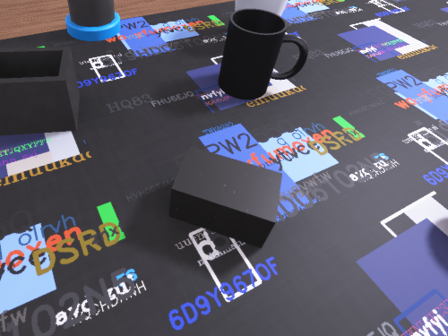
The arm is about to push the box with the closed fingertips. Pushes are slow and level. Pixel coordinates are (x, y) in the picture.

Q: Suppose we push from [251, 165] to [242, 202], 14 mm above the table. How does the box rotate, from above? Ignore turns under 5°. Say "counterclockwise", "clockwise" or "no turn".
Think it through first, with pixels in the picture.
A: In the picture, it goes mostly down.
The center of mass is at [224, 195]. Projected to the push's height, it's at [222, 200].
The push's line passes right of the center of mass.
Pushing down, right of the center of mass, turns it clockwise.
Answer: clockwise
